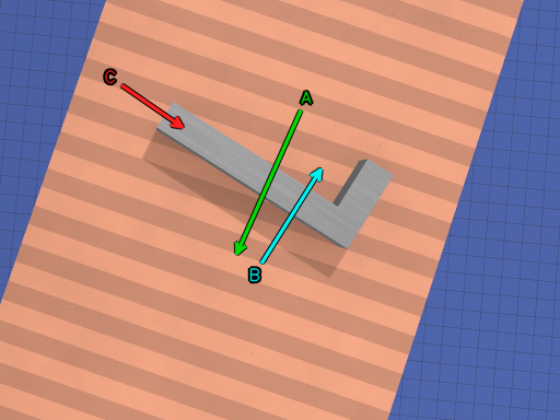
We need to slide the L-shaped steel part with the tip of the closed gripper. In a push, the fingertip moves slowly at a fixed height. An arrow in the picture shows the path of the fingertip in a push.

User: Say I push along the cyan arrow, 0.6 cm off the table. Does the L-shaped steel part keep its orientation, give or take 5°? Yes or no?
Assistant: No

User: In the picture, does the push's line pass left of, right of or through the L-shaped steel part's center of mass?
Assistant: Right of it

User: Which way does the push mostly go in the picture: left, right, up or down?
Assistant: up

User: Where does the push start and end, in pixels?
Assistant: From (262, 262) to (320, 170)
